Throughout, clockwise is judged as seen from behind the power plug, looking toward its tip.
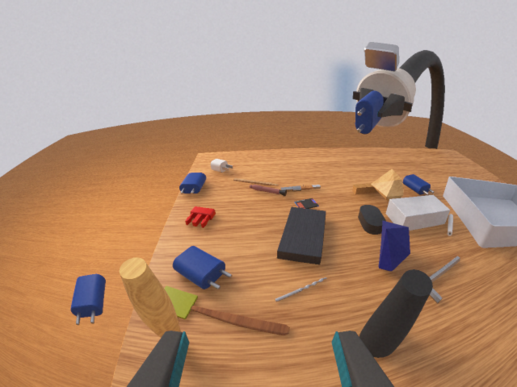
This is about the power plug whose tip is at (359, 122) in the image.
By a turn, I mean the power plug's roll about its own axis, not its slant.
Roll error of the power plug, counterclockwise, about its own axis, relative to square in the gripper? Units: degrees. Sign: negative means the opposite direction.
-2.0

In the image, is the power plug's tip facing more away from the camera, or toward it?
Toward
